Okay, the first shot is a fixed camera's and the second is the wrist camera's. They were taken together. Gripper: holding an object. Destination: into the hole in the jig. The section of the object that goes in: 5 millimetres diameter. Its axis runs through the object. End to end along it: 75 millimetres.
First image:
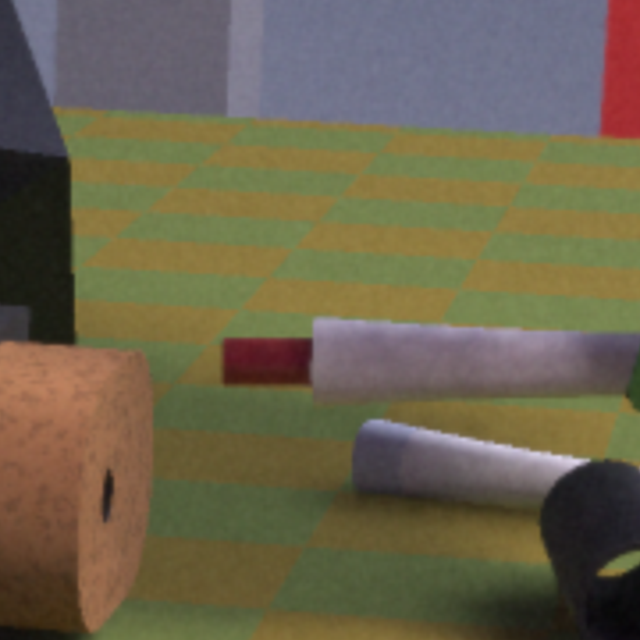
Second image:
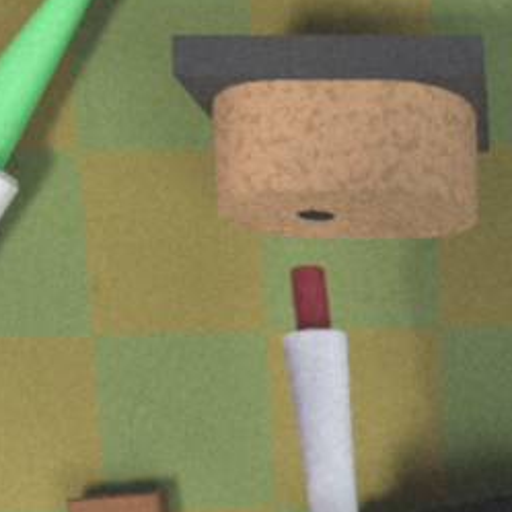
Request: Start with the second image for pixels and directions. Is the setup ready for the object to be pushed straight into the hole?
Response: No. Swing the object's rear end 4.8° left and 3.6° to the far side, pivoting on its tip. Shift the object 2 mm right and 15 mm to the far side. Then push it straight in.
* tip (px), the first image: (223, 361)
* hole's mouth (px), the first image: (107, 495)
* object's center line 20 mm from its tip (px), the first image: (416, 363)
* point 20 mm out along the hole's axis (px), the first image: (296, 510)
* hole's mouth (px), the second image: (316, 215)
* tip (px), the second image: (307, 270)
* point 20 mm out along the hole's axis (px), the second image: (319, 346)
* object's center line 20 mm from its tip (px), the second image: (322, 411)
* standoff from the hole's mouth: 11 mm
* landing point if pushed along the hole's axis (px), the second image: (304, 185)
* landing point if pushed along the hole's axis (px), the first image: (115, 354)

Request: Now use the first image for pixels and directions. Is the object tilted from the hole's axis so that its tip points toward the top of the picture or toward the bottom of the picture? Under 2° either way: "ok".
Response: down

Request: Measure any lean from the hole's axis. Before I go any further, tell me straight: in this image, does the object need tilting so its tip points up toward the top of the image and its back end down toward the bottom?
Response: Yes

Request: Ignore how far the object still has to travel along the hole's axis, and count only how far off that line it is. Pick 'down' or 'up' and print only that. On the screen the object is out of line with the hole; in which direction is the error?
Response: up

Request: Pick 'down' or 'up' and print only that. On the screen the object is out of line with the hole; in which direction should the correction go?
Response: down

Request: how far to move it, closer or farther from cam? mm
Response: farther, 2 mm
